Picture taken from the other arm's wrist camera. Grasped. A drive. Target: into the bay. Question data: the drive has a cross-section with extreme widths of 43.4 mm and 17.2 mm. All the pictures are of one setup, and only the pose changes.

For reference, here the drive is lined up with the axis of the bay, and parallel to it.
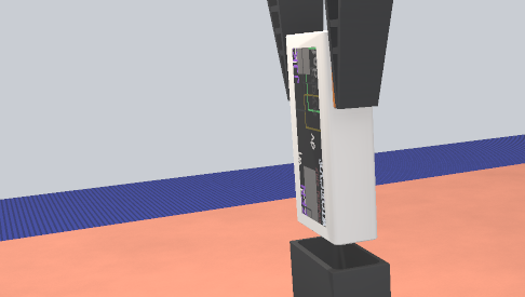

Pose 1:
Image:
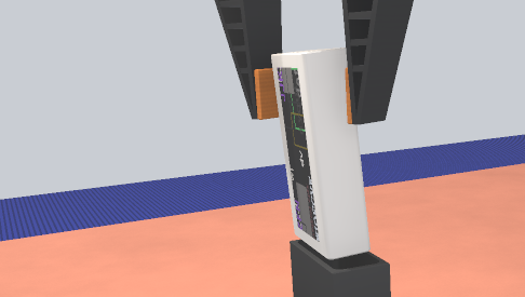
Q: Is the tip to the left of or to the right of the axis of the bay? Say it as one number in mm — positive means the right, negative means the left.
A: -2
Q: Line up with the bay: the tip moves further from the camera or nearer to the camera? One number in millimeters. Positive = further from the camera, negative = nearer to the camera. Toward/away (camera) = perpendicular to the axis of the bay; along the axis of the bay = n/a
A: -4
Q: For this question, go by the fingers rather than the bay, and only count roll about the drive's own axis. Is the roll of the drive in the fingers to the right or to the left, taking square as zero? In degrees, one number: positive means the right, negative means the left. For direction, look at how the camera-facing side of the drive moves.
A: -27
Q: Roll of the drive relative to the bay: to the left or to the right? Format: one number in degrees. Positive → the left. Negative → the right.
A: +1
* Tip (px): (330, 242)
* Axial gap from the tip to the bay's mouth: 3 mm

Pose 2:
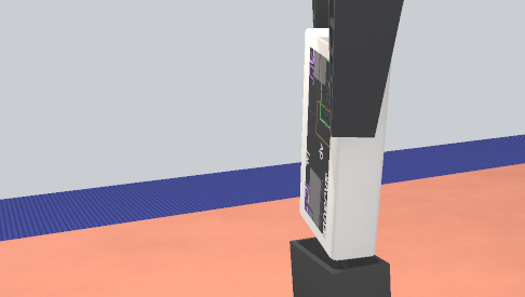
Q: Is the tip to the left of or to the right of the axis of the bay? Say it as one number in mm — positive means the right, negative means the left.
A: 0
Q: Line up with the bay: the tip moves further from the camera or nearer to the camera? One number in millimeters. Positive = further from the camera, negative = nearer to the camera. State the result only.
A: 0
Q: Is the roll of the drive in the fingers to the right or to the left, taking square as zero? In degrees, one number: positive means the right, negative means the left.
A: +12
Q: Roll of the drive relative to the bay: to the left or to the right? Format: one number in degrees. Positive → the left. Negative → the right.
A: +3
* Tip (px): (335, 232)
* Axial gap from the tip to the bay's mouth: 7 mm

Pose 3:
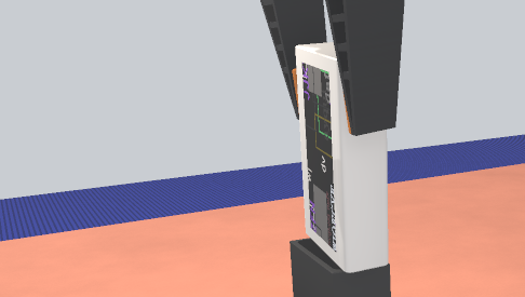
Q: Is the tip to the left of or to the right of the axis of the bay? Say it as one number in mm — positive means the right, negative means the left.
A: +3
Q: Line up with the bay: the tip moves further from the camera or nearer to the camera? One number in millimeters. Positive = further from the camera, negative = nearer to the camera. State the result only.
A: +6
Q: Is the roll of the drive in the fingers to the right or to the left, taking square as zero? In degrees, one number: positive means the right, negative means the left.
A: 0
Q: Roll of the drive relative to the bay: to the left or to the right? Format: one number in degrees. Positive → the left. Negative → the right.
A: 0
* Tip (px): (344, 247)
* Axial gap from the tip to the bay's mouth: 3 mm

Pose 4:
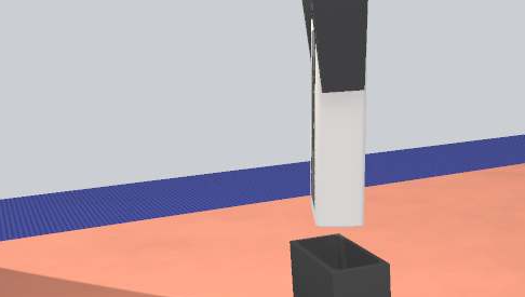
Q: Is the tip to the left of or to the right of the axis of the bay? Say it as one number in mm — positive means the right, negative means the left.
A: 0
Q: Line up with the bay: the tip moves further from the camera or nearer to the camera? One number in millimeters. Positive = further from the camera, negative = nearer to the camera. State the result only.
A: 0
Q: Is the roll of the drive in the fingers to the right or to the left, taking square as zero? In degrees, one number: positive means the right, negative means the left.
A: 0
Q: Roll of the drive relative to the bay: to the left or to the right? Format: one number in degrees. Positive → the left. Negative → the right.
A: +17
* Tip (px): (335, 214)
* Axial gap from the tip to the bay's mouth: 14 mm

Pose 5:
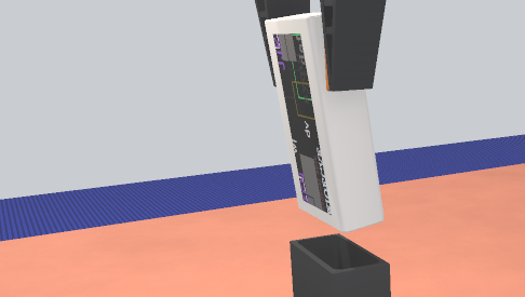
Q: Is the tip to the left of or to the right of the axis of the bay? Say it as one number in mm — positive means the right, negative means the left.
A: +2
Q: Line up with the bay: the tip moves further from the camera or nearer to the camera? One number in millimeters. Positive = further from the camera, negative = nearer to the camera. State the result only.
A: +3
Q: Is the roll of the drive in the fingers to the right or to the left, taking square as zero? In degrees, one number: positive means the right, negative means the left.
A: 0
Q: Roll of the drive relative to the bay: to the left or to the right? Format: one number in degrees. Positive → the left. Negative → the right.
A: -3
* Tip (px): (339, 213)
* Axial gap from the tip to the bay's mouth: 15 mm

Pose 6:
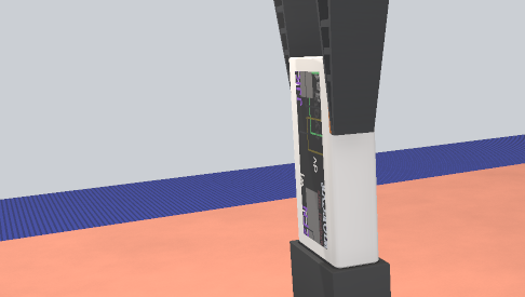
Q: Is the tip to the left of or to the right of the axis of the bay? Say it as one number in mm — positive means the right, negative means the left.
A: 0
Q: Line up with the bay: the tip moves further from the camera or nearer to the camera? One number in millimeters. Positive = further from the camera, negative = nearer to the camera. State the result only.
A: 0
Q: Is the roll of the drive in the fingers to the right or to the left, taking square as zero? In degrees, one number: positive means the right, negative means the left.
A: +6
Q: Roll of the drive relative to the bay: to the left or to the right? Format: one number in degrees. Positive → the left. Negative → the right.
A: 0
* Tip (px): (336, 250)
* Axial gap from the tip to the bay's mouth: 0 mm

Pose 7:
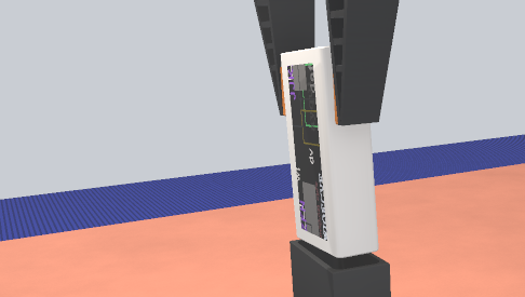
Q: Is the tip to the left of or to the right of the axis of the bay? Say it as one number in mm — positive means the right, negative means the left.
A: 0
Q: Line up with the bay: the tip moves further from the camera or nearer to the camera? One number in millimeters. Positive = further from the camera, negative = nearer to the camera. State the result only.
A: 0
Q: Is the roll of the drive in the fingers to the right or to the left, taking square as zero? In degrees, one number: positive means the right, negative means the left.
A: -3
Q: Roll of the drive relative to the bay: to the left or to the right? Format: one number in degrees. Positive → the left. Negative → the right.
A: -2
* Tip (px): (335, 243)
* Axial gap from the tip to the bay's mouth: 3 mm
